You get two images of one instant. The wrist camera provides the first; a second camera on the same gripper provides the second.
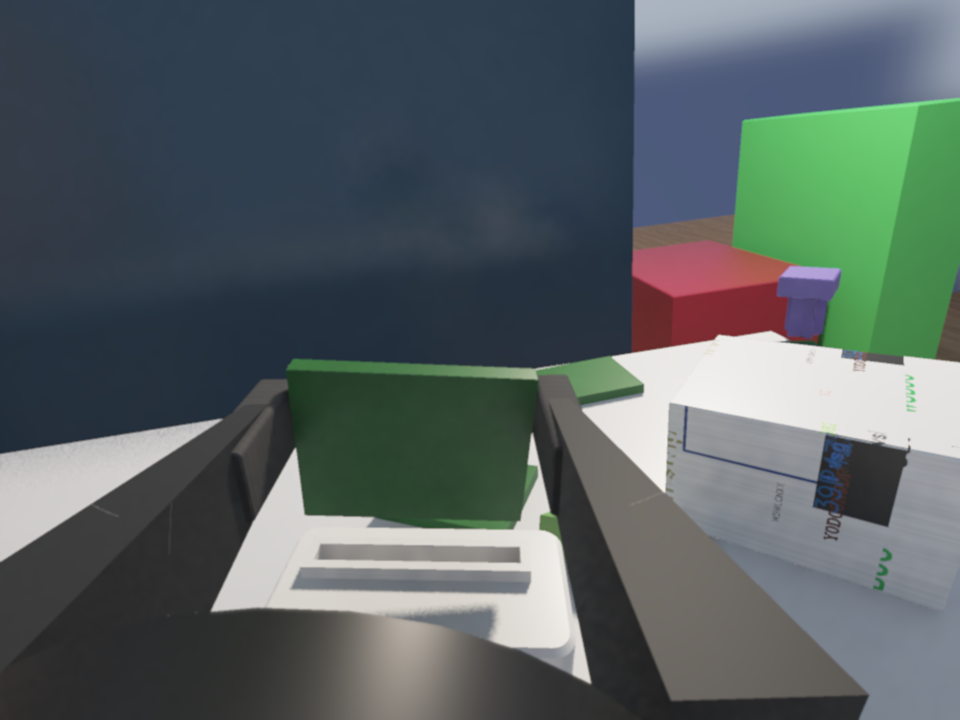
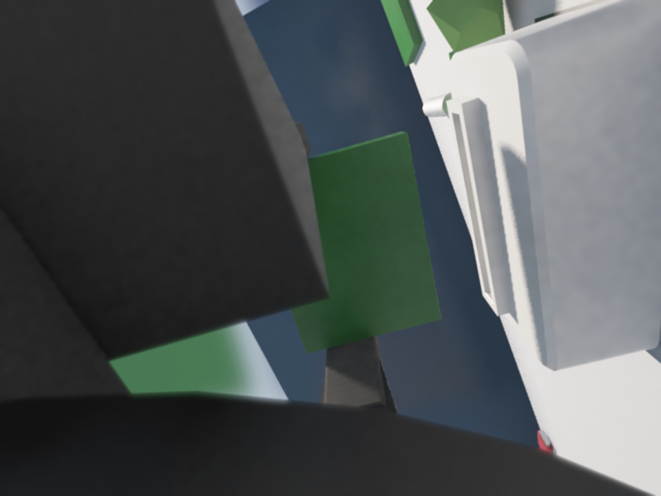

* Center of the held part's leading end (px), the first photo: x=414, y=511
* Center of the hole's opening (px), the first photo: x=417, y=553
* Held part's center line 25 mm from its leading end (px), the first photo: x=414, y=449
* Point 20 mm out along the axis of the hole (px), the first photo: x=414, y=505
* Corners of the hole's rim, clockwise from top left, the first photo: x=319, y=543, x=519, y=547, x=520, y=562, x=313, y=559
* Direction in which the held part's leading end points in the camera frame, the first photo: [-0.06, 0.89, 0.45]
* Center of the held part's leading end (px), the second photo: x=423, y=232
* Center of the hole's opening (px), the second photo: x=474, y=216
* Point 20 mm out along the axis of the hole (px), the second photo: x=416, y=234
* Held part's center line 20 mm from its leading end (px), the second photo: x=367, y=247
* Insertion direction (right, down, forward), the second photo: [0.95, -0.29, -0.14]
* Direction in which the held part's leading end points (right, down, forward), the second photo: [0.96, -0.26, -0.05]
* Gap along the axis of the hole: 0.0175 m
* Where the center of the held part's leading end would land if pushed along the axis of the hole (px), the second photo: x=474, y=216
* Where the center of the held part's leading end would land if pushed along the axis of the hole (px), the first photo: x=417, y=553
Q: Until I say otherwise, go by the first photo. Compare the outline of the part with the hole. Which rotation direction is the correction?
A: Clockwise
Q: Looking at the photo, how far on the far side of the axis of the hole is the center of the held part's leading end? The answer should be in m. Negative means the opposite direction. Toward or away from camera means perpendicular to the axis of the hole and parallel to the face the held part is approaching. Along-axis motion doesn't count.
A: -0.0002
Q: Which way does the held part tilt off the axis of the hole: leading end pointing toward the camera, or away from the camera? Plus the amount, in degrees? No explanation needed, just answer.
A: Away, 4.4°
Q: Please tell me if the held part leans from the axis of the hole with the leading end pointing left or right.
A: Left
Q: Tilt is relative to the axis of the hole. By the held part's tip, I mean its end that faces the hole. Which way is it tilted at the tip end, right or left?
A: left
